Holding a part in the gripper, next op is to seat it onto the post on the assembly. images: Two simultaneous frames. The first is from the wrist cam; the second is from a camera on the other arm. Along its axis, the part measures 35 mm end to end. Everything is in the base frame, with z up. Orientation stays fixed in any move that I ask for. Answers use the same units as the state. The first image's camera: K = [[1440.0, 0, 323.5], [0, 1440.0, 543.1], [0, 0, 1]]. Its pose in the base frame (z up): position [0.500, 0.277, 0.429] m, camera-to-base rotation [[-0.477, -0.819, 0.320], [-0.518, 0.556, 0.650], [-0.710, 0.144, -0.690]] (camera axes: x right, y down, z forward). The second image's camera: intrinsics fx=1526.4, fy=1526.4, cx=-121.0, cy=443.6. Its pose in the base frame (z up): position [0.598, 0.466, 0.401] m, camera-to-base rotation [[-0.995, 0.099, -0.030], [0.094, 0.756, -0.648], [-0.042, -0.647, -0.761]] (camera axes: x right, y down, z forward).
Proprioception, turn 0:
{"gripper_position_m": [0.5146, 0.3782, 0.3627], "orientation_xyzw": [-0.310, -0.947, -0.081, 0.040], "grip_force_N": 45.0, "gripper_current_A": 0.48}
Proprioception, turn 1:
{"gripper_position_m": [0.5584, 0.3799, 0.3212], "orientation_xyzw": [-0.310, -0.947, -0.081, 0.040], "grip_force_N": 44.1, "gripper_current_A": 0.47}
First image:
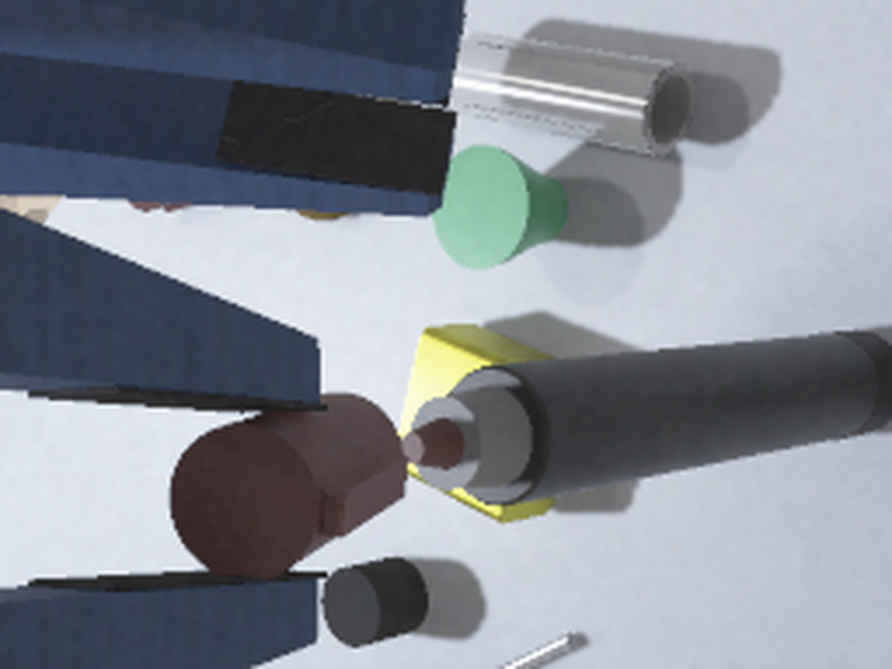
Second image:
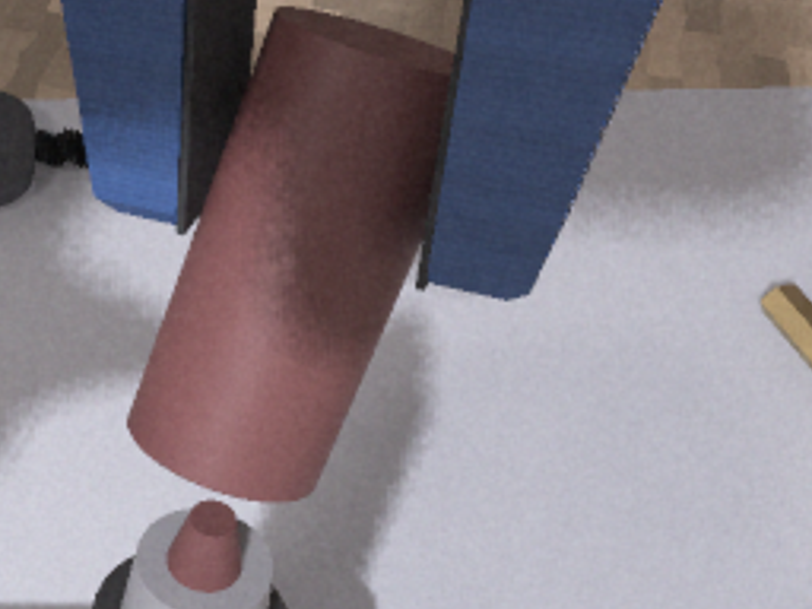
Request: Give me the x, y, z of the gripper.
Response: [0.5584, 0.3799, 0.3212]
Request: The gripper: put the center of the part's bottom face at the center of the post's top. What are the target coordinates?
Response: [0.5572, 0.3784, 0.3102]
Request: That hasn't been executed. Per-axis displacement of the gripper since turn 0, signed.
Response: [0.0438, 0.0017, -0.0415]
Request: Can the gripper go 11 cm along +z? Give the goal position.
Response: [0.5584, 0.3799, 0.4312]
